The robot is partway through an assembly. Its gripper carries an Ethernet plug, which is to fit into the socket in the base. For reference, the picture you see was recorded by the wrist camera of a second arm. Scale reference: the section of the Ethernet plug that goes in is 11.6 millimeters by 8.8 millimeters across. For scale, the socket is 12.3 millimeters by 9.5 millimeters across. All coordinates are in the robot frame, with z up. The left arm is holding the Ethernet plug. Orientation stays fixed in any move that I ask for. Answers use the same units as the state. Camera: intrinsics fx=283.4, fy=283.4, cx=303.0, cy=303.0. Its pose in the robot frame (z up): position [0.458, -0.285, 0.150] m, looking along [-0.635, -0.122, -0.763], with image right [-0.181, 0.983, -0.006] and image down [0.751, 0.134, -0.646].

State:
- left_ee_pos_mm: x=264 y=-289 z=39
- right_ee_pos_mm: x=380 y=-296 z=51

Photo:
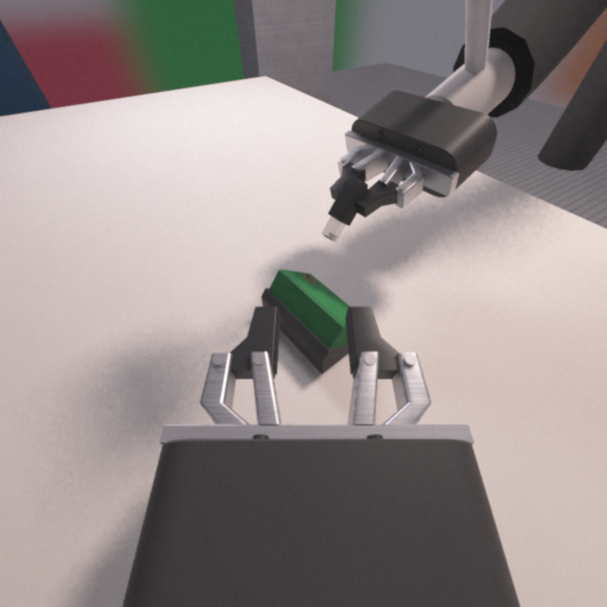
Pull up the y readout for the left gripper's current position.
-289 mm
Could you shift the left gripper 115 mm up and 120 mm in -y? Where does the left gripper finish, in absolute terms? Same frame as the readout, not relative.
x=264 y=-409 z=154
